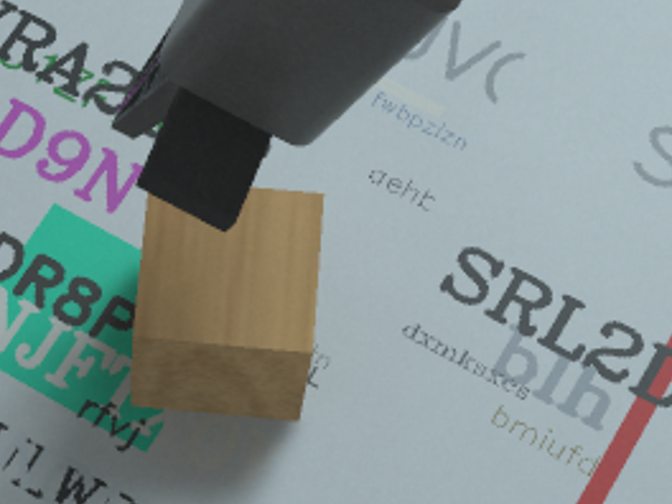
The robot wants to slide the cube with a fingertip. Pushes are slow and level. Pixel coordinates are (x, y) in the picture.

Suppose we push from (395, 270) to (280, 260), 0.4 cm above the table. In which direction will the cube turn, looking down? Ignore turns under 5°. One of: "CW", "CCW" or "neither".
CCW

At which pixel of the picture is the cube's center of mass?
(225, 301)

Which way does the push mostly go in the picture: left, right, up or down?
left
